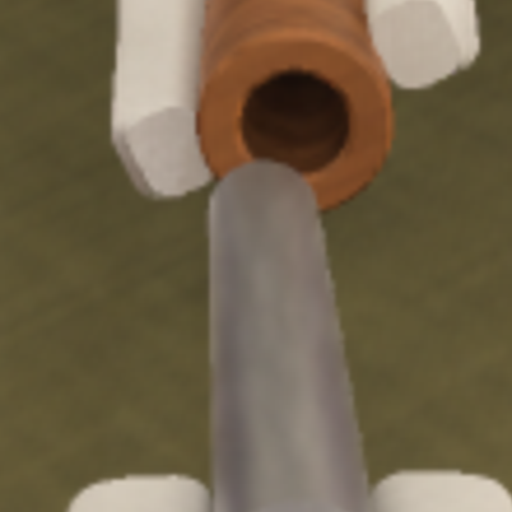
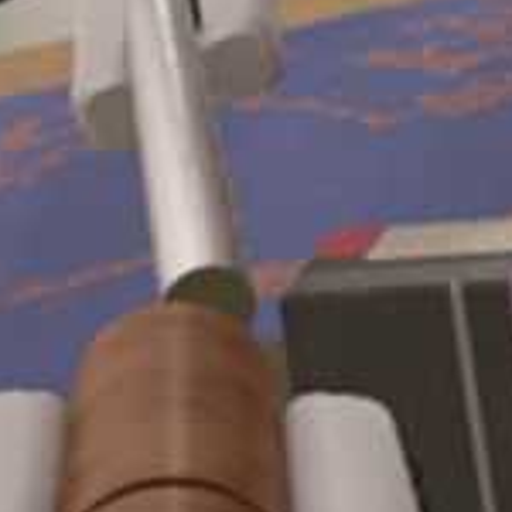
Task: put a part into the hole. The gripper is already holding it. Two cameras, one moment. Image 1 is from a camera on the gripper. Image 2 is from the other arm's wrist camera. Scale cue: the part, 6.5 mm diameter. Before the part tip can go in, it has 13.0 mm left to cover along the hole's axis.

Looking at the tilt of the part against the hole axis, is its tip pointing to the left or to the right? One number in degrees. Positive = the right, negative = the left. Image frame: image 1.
-2
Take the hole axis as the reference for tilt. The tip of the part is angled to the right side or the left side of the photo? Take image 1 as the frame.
It is angled to the left side.
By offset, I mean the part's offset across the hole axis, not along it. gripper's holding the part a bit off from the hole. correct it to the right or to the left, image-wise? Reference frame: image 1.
to the right
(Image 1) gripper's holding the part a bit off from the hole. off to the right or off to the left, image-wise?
to the left
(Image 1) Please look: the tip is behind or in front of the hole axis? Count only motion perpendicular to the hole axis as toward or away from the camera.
Behind
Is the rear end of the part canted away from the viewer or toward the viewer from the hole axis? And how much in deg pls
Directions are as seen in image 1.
8 deg toward
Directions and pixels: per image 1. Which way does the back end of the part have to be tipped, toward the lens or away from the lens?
Away from the lens
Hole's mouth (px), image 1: [294, 126]
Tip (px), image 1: [263, 215]
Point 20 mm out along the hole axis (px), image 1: [297, 248]
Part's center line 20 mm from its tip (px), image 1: [272, 310]
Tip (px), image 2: [209, 307]
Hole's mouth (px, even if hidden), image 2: [176, 395]
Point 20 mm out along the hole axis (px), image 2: [178, 269]
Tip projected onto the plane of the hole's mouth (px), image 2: [211, 394]
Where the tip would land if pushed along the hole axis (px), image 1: [264, 138]
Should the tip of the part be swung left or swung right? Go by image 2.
It should be swung left.
